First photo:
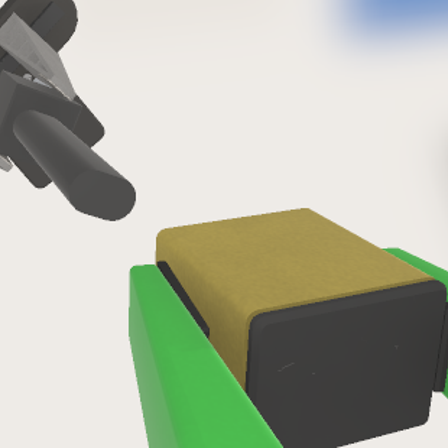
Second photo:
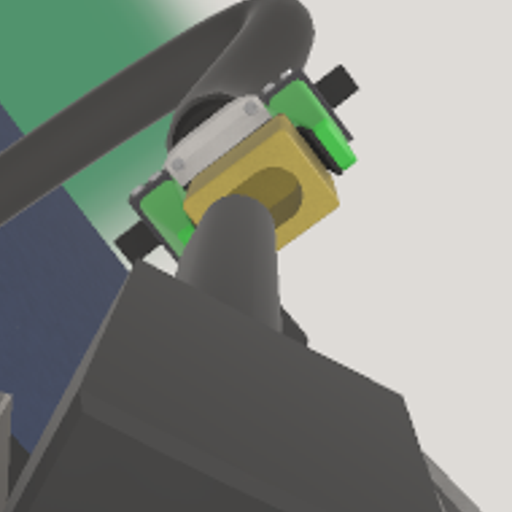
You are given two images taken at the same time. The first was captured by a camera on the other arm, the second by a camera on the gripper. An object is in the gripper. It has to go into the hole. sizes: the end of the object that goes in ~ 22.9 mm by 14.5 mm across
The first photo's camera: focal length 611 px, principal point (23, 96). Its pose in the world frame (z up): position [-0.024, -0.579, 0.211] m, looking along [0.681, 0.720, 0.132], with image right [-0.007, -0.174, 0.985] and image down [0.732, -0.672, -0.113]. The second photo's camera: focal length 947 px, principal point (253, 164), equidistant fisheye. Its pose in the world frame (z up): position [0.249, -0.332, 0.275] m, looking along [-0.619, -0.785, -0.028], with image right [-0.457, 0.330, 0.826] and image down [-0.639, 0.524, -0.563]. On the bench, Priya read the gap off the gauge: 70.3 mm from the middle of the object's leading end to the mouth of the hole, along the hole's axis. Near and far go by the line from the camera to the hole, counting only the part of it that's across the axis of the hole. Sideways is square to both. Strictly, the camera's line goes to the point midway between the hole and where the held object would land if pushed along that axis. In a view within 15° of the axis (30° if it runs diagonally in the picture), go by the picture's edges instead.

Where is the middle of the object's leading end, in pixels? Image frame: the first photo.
(103, 195)

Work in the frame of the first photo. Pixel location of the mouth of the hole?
(232, 277)

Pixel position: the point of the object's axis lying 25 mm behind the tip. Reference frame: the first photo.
(77, 170)

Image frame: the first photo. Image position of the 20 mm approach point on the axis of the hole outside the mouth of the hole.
(182, 234)

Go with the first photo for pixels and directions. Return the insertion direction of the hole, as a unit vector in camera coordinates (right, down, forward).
[0.26, 0.22, -0.94]

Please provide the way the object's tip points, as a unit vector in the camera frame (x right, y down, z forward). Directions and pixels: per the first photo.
[0.23, 0.21, -0.95]

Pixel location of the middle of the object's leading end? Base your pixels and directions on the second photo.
(226, 250)

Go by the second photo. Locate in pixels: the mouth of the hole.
(260, 204)

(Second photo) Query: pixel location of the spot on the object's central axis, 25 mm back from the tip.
(221, 290)

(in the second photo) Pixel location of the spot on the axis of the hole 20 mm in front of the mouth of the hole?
(259, 224)

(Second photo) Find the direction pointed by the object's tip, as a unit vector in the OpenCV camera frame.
[0.01, -0.18, 0.98]

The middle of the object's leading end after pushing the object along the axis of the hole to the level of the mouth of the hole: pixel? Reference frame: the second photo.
(239, 172)

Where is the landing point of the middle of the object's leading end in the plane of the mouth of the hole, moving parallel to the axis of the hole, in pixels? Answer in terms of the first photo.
(233, 322)

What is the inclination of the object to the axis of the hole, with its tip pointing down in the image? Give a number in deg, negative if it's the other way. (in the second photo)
1

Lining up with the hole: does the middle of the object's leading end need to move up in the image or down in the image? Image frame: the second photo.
down

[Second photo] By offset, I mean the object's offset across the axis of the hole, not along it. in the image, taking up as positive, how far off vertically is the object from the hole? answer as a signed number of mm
+9 mm

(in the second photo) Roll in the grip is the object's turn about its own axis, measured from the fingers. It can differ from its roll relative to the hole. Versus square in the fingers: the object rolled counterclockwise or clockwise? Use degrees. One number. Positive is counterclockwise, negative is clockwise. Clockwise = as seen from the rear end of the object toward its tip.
-21

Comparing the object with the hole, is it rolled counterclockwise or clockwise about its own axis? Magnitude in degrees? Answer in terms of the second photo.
counterclockwise, 24°

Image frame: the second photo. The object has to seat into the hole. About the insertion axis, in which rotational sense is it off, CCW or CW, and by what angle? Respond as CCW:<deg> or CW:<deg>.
CCW:24

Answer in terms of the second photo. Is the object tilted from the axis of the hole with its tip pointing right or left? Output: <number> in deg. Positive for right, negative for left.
-1
